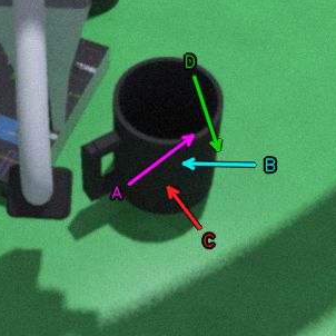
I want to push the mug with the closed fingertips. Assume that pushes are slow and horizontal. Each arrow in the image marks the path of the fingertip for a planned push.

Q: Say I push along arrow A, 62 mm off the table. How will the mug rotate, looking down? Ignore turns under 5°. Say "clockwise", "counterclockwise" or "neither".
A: counterclockwise
